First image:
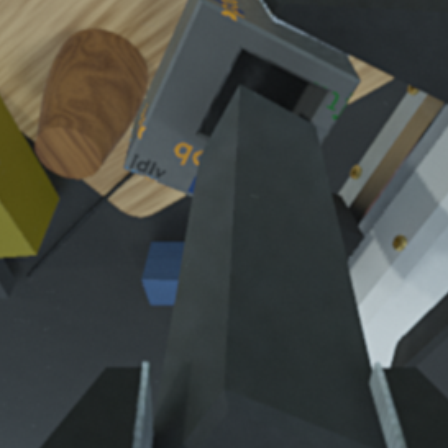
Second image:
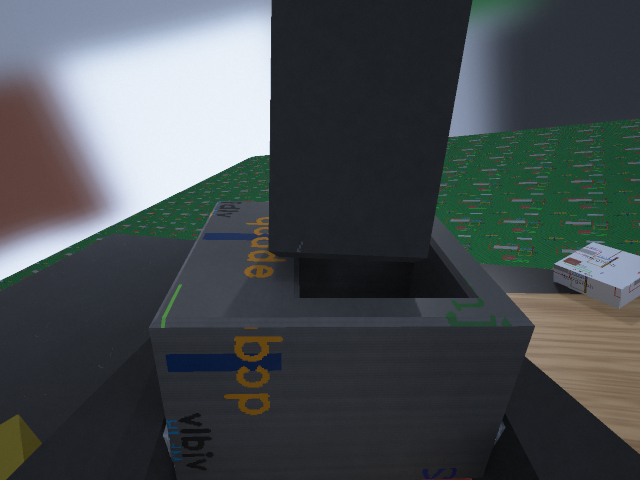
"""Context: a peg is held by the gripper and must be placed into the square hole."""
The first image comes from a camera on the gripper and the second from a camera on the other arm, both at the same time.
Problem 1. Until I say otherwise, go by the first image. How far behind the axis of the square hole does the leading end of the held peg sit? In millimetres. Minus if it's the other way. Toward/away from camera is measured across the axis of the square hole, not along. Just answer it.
4.5
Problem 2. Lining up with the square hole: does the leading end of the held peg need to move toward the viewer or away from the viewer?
Toward
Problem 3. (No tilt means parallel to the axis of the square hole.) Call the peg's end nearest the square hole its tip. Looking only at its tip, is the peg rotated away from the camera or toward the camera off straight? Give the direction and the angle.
Away from the camera, 3.4°
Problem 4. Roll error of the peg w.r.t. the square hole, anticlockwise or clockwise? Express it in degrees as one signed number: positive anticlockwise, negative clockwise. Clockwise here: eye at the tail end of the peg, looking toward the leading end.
-1.8
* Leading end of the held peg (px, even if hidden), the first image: [256, 139]
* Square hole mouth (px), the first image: [263, 113]
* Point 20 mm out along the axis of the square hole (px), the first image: [269, 152]
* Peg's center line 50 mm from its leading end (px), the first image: [258, 254]
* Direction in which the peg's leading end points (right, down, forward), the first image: [0.00, -0.54, 0.84]
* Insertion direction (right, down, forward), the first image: [-0.05, -0.58, 0.81]
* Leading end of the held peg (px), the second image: [341, 235]
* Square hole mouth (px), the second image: [371, 254]
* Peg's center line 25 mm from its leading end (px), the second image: [357, 48]
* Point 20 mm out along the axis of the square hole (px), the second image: [386, 121]
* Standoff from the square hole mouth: 3.5 mm
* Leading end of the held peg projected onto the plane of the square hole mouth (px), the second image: [339, 256]
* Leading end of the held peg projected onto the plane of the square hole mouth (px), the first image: [255, 132]
